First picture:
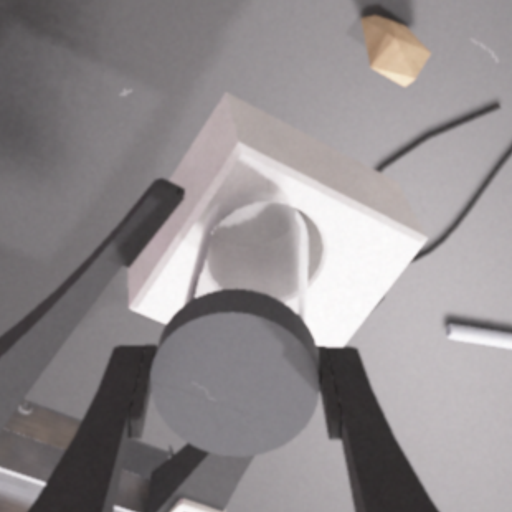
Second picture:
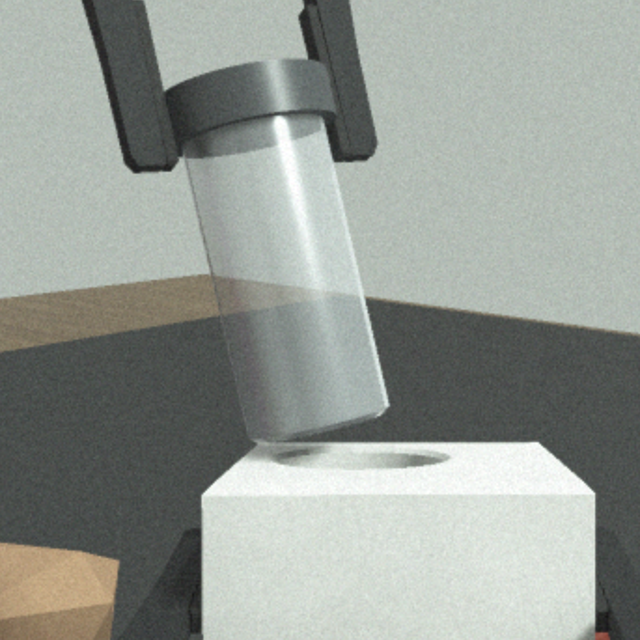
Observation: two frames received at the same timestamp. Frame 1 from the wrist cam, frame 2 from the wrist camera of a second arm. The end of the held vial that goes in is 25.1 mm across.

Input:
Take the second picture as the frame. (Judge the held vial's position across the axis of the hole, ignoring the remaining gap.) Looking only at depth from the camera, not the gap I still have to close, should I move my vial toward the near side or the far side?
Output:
Toward the near side.
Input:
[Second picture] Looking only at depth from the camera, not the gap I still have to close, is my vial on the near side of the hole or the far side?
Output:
It's on the far side.
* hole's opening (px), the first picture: (265, 255)
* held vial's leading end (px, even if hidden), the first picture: (254, 238)
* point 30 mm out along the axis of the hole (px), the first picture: (284, 331)
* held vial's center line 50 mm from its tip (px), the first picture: (238, 353)
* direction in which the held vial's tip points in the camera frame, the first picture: [0.06, -0.36, 0.93]
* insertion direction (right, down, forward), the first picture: [-0.13, -0.47, 0.88]
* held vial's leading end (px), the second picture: (320, 427)
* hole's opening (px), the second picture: (360, 457)
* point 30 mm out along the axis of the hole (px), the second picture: (359, 280)
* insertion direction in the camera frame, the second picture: [0.00, 1.00, 0.02]
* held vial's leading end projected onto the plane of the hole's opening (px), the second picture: (320, 453)
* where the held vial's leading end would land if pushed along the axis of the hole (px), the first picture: (252, 227)
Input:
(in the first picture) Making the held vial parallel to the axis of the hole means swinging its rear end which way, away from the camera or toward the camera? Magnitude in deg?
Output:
away, 8.9°
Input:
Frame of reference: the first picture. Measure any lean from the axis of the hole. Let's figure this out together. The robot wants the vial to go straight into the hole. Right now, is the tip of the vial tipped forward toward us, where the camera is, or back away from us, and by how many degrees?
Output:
Back away from us, 8.9 degrees.
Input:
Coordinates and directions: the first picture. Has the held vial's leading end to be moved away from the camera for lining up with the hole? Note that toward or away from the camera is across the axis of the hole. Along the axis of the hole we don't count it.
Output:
yes
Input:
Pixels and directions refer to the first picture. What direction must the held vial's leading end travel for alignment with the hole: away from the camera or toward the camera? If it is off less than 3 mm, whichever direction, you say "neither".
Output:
away
